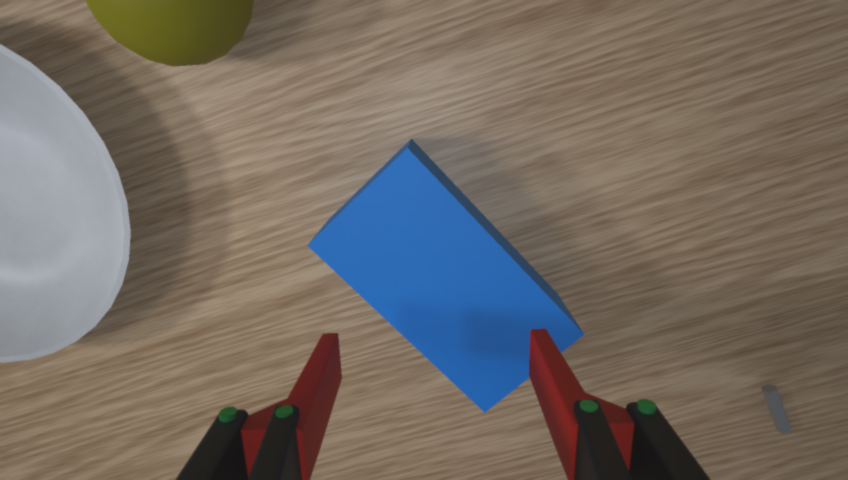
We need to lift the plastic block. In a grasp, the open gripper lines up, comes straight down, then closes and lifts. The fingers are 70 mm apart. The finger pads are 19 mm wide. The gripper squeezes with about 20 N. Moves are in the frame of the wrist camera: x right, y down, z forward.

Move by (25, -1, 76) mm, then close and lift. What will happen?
A finger hits the plastic block on the way in.
